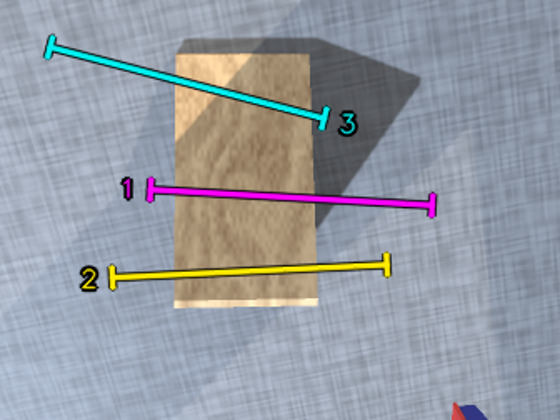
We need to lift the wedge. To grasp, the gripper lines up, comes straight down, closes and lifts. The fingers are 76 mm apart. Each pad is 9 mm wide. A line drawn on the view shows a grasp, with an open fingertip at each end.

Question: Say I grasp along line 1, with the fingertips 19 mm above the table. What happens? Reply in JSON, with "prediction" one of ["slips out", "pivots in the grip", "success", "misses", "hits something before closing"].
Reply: {"prediction": "success"}
